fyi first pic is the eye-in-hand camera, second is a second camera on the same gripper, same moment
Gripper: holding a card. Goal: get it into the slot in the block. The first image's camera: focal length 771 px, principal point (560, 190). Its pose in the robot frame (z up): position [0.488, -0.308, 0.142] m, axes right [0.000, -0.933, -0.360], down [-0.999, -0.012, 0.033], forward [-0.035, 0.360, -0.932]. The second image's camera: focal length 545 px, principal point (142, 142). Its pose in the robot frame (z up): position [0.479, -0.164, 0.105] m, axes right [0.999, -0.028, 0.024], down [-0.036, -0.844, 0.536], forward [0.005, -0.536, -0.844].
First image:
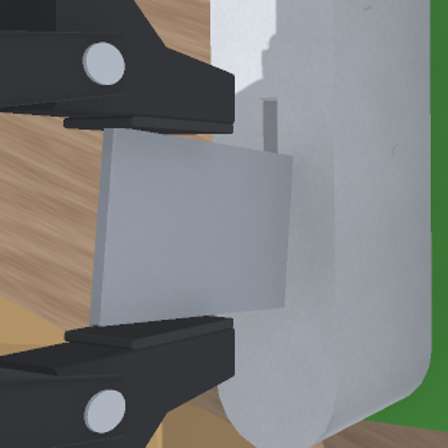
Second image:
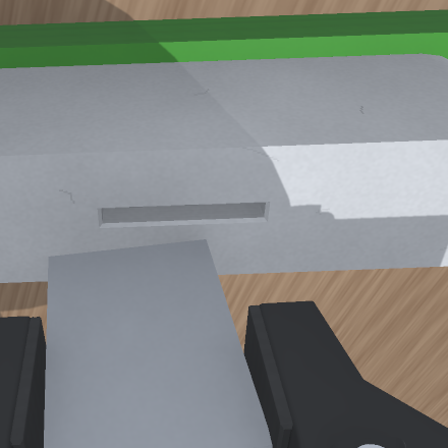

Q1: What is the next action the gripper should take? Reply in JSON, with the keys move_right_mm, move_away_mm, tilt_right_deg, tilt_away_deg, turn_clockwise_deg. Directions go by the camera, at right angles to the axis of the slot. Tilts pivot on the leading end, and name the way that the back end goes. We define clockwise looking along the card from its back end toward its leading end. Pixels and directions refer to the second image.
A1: {"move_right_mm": 8.7, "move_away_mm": -4.7, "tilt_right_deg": -6, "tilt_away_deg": 0, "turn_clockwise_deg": 0}
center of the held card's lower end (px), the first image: (284, 231)
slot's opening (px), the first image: (268, 176)
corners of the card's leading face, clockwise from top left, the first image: (283, 156), (294, 156), (285, 307), (274, 306)
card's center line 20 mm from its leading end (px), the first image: (182, 227)
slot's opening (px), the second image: (183, 215)
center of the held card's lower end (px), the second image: (128, 251)
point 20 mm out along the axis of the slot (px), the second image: (198, 322)
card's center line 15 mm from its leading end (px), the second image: (140, 333)
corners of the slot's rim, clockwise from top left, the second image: (100, 210), (266, 204), (264, 219), (102, 225)
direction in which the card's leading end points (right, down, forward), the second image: [-0.13, -0.53, 0.84]
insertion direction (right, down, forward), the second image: [-0.02, -0.54, 0.84]
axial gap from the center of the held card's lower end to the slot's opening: 2.2 mm
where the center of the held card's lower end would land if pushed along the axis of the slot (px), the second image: (128, 241)
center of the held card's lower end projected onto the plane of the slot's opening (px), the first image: (293, 229)
